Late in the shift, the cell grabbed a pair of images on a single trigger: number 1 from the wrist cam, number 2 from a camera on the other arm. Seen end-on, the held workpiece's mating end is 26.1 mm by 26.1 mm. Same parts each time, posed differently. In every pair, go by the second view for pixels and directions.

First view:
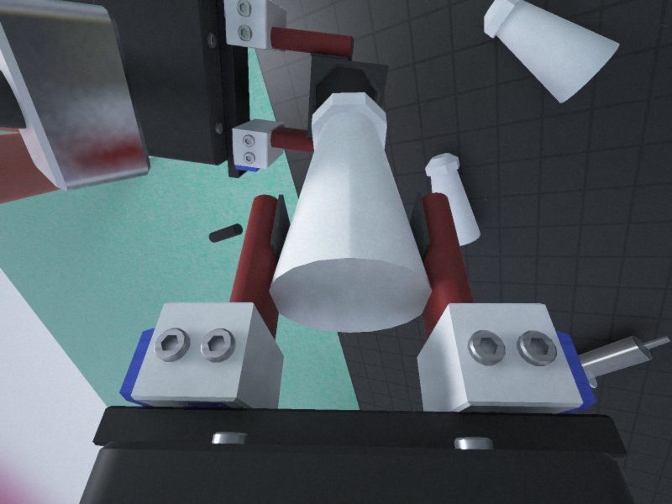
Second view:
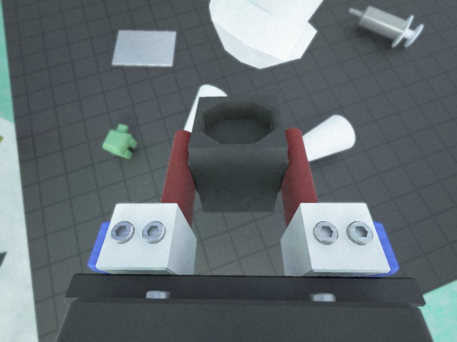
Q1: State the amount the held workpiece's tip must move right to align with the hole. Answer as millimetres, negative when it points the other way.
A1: -3
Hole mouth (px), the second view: (237, 118)

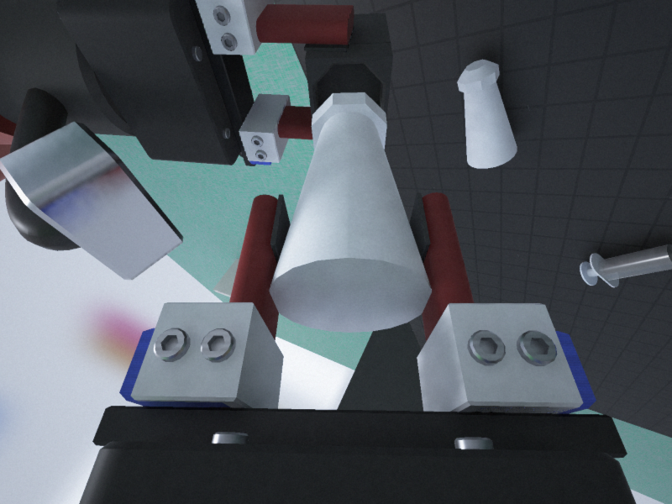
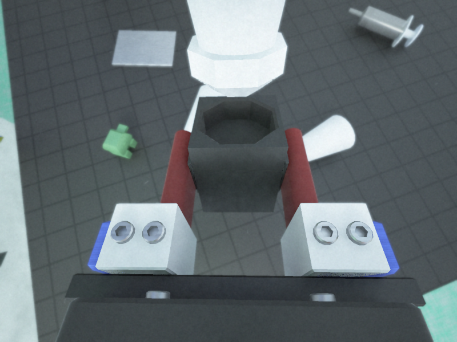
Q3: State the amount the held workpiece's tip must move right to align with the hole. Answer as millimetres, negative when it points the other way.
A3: 0
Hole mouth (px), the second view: (237, 118)
